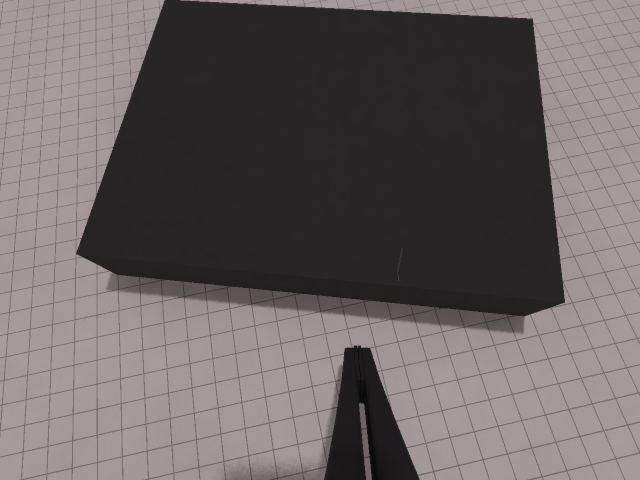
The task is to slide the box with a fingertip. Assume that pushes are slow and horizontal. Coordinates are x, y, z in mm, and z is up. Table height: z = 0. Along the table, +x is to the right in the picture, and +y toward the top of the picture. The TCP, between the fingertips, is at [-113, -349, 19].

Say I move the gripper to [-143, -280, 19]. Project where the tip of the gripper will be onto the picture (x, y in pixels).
[287, 203]

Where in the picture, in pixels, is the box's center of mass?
[329, 144]

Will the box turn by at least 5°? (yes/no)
yes

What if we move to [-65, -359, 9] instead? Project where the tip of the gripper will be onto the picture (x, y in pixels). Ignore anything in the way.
[474, 385]

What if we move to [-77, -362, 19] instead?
[453, 392]

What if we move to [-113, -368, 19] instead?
[358, 409]
